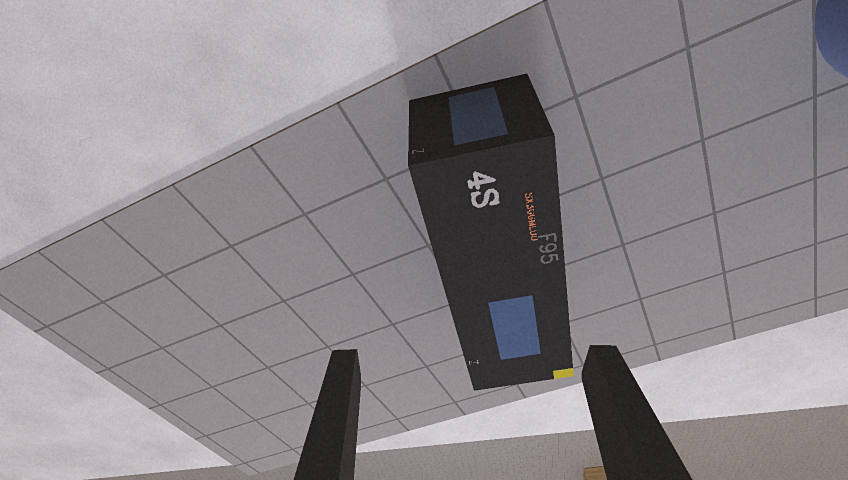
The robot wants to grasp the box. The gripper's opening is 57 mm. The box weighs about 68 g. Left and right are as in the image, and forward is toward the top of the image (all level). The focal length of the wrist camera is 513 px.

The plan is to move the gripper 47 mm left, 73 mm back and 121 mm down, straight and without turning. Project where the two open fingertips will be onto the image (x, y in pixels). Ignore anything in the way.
(299, 261) and (408, 259)

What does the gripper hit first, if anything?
The box

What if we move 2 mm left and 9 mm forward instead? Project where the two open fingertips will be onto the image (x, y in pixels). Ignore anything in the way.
(348, 338) and (586, 334)

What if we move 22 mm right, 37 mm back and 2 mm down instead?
(443, 433) and (633, 430)

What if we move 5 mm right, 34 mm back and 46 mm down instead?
(389, 316) and (546, 313)

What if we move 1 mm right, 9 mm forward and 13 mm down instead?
(366, 300) and (584, 297)

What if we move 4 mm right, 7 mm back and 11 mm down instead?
(378, 346) and (584, 342)

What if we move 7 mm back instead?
(361, 378) and (580, 375)
